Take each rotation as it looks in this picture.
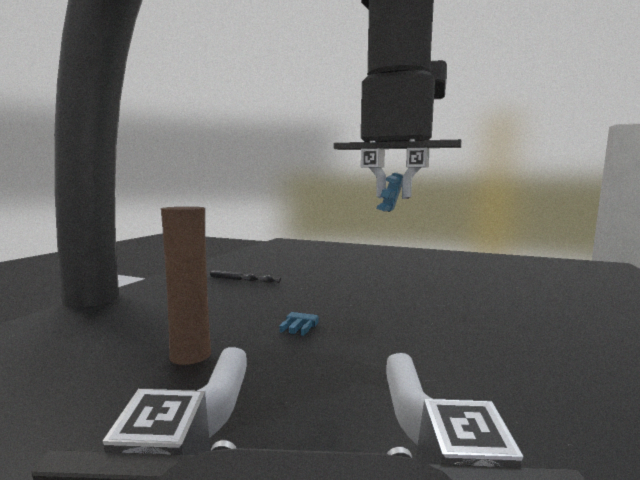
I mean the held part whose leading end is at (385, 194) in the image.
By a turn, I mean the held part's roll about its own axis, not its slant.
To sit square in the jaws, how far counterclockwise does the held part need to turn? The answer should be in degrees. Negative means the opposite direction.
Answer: 16.7
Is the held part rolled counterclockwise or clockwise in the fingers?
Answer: clockwise
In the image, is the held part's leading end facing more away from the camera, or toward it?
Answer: toward
